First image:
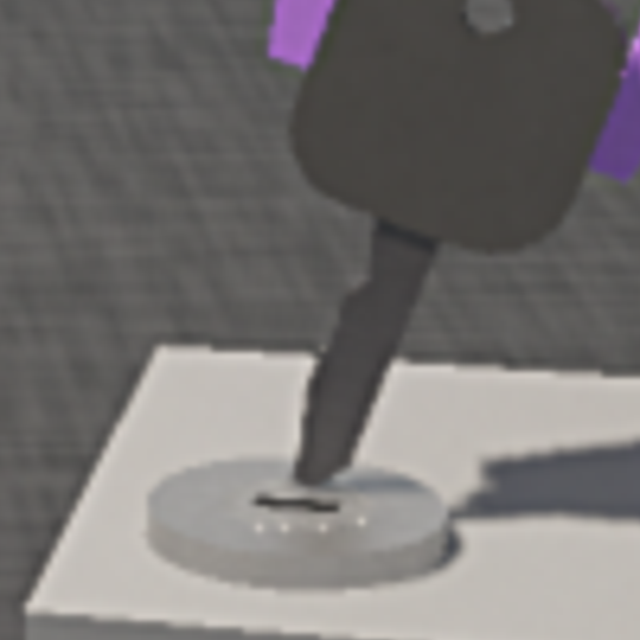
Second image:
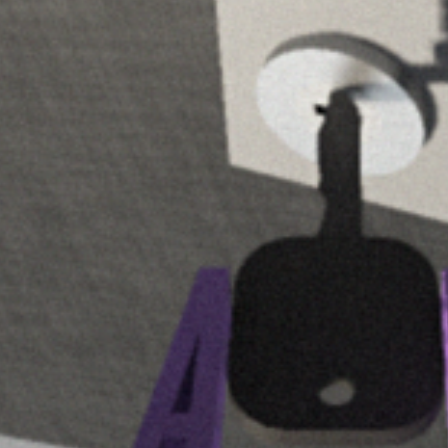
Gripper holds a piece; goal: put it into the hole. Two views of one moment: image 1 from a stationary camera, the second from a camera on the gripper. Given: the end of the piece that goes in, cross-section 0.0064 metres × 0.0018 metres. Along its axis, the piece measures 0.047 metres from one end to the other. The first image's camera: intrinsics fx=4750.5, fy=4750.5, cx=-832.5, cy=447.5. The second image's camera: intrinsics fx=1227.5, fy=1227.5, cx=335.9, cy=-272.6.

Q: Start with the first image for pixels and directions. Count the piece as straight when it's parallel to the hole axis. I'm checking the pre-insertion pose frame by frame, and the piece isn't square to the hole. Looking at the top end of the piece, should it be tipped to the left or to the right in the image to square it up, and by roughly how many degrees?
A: To the left, about 18°
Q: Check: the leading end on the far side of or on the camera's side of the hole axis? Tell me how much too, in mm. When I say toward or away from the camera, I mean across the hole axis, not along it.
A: Far side, 4.2 mm
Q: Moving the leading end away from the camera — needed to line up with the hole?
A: No
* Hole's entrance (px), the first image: [296, 504]
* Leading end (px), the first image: [302, 482]
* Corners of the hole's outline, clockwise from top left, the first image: [255, 496], [341, 503], [337, 513], [251, 506]
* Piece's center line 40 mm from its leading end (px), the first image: [478, 38]
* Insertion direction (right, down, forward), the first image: [0.04, 0.94, 0.33]
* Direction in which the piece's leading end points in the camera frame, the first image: [-0.27, 0.89, 0.36]
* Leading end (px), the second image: [336, 96]
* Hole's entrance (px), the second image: [338, 114]
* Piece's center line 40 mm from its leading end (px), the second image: [336, 373]
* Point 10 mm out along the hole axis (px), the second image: [315, 172]
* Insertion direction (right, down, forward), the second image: [0.31, -0.51, 0.80]
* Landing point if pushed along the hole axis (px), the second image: [337, 93]
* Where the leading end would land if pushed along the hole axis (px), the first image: [302, 488]
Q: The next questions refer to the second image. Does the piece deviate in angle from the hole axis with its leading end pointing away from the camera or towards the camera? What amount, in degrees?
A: Away, 8°
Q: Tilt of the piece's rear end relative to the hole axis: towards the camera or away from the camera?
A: Towards
